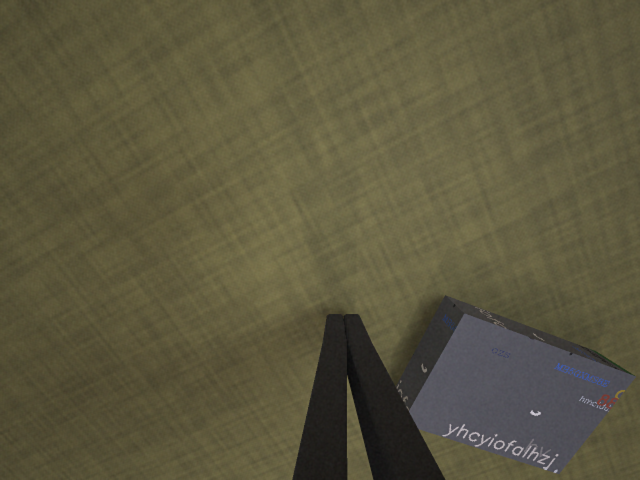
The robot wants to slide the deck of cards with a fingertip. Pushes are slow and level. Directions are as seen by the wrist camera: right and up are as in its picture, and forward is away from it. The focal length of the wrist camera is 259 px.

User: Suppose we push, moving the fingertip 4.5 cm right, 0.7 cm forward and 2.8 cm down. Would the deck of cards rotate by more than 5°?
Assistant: Yes
